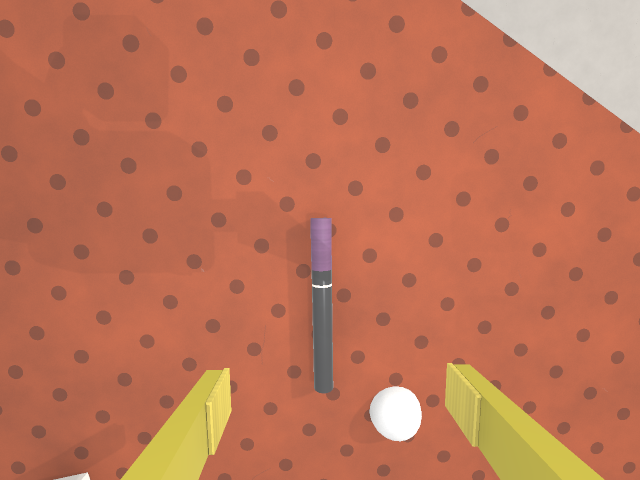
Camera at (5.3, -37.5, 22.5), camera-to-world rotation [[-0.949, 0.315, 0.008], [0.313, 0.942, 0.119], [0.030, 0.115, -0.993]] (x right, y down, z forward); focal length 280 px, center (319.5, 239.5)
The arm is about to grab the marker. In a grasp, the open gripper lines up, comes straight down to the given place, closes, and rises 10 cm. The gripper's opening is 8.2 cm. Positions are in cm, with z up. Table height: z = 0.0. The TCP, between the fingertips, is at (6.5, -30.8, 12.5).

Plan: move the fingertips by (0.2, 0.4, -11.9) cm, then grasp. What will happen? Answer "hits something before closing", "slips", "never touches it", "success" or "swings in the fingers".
success

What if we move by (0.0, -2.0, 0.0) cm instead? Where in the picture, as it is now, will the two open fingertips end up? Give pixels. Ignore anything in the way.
(212, 342) and (431, 337)

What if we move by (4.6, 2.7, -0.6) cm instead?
(153, 471) and (351, 465)

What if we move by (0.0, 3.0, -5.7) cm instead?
(276, 372) and (413, 368)

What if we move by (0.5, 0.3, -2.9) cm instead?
(240, 359) and (409, 355)
